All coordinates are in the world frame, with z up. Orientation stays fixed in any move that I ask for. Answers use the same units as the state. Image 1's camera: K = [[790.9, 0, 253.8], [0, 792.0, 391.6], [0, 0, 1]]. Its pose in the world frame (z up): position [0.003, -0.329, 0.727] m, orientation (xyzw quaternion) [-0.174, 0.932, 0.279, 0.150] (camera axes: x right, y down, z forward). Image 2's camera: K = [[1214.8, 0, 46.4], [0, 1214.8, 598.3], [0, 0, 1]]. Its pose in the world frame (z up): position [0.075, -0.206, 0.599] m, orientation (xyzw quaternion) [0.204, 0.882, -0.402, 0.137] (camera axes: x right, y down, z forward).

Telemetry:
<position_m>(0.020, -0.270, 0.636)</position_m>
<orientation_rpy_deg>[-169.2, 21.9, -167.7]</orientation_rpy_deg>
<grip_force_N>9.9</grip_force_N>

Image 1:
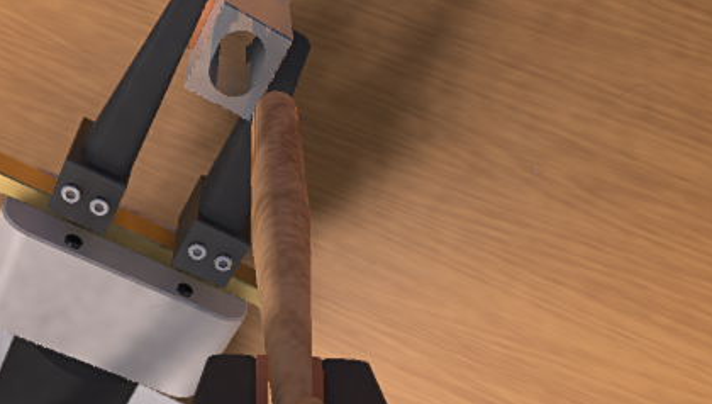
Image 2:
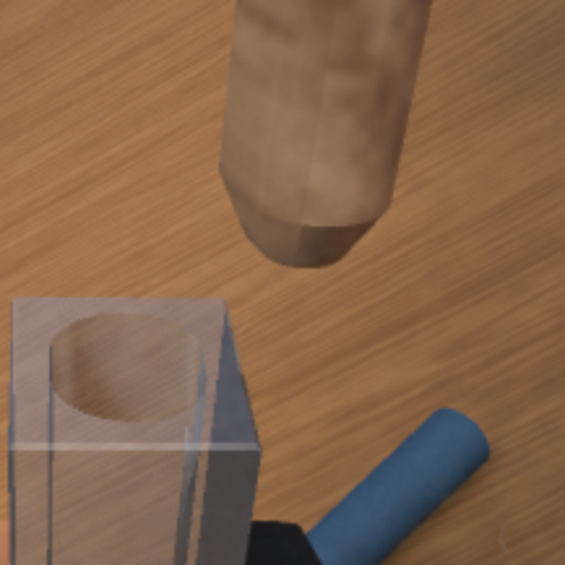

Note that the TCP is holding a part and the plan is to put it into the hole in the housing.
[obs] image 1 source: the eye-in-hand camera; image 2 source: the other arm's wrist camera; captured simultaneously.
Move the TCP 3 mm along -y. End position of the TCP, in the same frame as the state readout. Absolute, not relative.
(0.020, -0.273, 0.636)
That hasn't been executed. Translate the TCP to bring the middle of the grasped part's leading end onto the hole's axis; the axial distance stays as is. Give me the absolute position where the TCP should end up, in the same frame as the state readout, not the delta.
(0.028, -0.275, 0.640)
